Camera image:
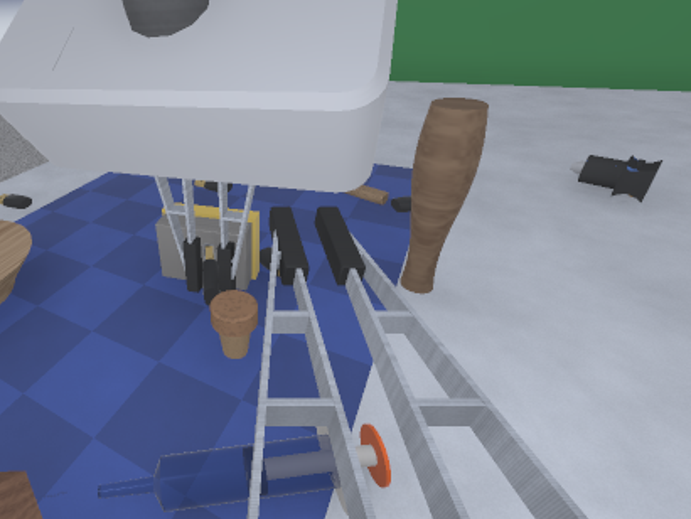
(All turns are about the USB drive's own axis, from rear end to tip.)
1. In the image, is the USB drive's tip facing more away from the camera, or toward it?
away
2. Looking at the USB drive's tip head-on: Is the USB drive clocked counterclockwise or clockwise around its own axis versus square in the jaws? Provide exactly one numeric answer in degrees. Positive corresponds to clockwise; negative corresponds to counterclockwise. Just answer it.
-1.6
